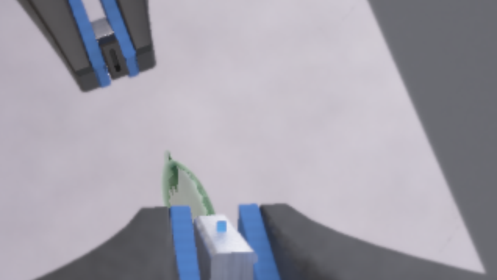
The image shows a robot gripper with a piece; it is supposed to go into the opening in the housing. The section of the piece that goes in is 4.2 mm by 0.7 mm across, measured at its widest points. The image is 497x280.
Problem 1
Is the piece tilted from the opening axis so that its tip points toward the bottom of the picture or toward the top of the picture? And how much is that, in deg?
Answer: up, 0.7°
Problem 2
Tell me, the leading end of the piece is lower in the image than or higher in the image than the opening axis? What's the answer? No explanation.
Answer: lower
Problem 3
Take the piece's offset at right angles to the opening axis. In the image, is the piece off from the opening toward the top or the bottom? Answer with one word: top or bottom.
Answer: bottom
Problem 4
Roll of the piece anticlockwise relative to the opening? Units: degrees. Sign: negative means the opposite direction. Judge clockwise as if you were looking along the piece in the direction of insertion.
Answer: -19.6
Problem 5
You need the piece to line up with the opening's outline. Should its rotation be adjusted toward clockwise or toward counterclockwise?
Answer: It should be adjusted toward counterclockwise.
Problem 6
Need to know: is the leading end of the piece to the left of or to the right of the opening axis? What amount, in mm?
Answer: right, 4 mm
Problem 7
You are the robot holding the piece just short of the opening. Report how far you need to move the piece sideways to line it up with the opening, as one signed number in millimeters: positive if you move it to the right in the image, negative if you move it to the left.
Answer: -4 mm
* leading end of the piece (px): (166, 162)
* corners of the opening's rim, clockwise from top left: (108, 50), (113, 48), (121, 70), (116, 72)
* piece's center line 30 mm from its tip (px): (204, 243)
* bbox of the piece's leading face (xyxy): [163, 149, 169, 176]
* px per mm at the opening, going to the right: 5.6
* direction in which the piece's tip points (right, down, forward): [-0.15, -0.24, 0.96]
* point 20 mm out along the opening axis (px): (128, 86)
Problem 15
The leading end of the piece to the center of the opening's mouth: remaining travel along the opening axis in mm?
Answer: Can't tell exactly when looking along the axis: roughly 20 to 39 mm. A look from the side would help.
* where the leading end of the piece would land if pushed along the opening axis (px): (137, 105)
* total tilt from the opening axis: 0.7°
